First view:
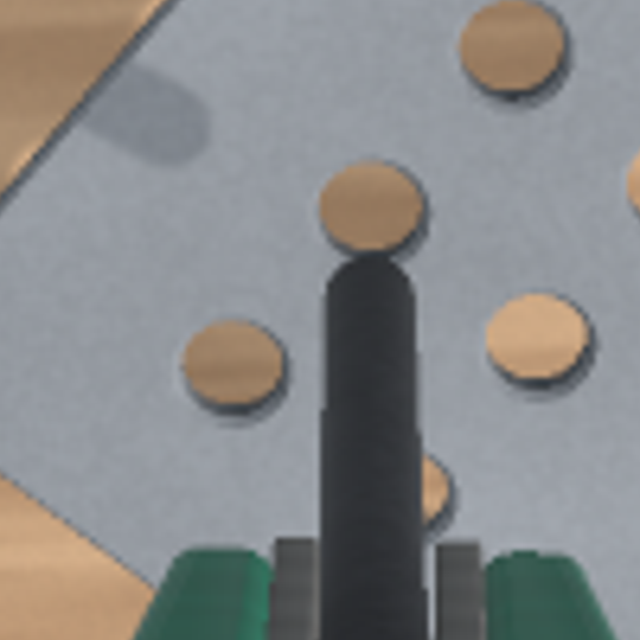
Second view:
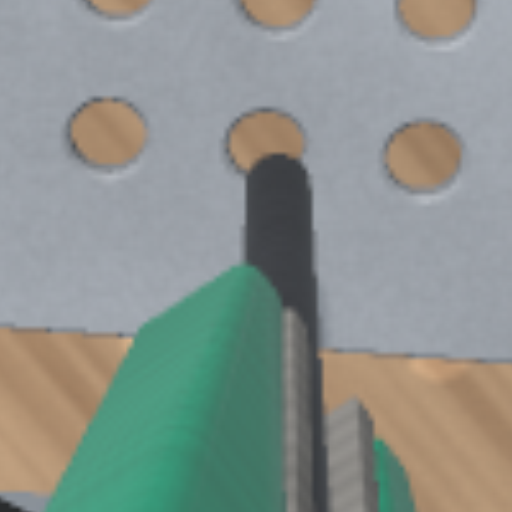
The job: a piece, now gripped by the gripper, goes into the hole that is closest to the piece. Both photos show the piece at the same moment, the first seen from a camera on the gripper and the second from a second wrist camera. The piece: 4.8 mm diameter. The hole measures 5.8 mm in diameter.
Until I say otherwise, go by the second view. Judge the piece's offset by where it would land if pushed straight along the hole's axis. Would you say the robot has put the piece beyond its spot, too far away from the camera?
No
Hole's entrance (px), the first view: (369, 215)
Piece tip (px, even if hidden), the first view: (369, 294)
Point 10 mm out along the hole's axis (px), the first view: (368, 277)
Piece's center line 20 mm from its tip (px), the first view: (371, 444)
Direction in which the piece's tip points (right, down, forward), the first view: [-0.01, -0.33, 0.94]
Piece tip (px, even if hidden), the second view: (277, 182)
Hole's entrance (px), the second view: (266, 150)
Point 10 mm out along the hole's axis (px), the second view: (266, 192)
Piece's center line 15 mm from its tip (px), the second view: (279, 249)
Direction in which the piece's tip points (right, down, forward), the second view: [-0.01, -0.23, 0.97]
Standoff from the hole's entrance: 9.7 mm
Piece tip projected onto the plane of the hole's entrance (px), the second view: (277, 141)
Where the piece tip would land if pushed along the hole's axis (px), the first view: (370, 234)
